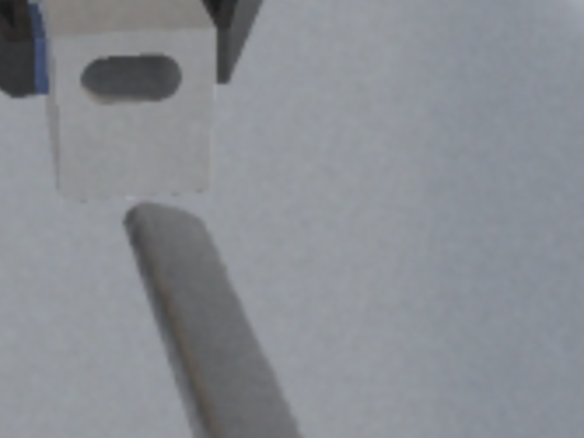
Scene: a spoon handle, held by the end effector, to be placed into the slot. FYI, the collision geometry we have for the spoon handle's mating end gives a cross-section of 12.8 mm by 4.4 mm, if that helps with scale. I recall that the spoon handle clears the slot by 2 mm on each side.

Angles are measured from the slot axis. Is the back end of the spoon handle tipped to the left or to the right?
right
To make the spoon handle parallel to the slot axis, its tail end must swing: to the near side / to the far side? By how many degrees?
0°
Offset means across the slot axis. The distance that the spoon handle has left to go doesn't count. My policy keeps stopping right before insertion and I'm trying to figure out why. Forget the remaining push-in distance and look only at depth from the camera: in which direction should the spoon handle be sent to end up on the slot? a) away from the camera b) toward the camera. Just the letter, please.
b
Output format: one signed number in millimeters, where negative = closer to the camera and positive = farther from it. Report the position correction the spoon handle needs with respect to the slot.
-9
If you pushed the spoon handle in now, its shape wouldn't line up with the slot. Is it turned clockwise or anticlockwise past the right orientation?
It's turned clockwise past it.
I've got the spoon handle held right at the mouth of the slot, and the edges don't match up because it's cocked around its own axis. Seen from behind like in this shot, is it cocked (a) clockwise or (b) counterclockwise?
a
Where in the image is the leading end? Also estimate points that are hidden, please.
(160, 212)
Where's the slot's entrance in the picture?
(131, 79)
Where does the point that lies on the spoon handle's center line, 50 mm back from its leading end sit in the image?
(248, 434)
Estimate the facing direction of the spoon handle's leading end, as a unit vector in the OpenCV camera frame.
[-0.22, -0.36, 0.91]
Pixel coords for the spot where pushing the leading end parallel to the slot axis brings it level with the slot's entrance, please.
(135, 128)
